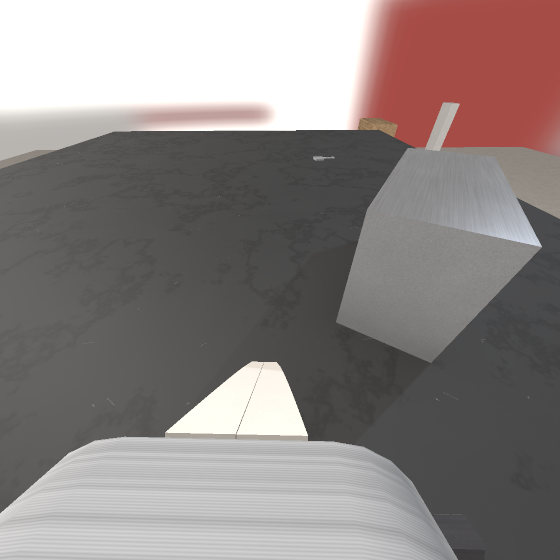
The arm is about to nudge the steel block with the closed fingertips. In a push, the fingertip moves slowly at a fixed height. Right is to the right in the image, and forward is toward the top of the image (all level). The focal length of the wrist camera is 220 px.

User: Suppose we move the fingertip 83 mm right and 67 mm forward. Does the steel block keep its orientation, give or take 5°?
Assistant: Yes
